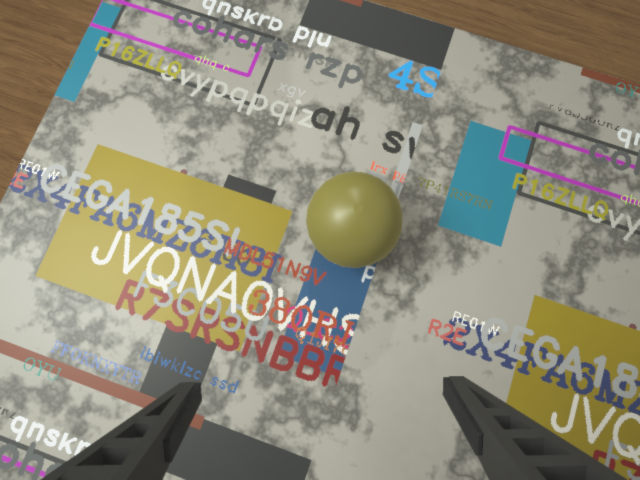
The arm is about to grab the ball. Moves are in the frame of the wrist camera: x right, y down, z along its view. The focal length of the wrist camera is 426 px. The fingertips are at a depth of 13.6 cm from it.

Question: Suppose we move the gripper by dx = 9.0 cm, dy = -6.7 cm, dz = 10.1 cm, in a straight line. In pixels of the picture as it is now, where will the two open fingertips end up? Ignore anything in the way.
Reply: (413, 207) and (551, 204)

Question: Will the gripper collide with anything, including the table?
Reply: Yes

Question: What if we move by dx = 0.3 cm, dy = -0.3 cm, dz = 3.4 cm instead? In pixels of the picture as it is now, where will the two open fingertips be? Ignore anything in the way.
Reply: (233, 352) and (425, 348)

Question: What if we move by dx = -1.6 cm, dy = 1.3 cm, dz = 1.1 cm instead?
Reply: (165, 418) and (388, 413)

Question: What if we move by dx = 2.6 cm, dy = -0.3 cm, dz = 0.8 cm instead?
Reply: (285, 373) and (512, 368)

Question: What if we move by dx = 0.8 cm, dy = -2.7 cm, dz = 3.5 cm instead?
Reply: (246, 293) and (438, 288)

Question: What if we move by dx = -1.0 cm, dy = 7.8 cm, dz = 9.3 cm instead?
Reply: (230, 474) and (373, 470)

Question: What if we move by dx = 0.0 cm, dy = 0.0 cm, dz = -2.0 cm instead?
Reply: (181, 416) and (463, 410)

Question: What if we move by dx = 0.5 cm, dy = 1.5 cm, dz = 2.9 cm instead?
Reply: (234, 404) and (432, 399)

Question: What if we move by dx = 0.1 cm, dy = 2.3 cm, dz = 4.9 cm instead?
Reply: (235, 404) and (412, 400)
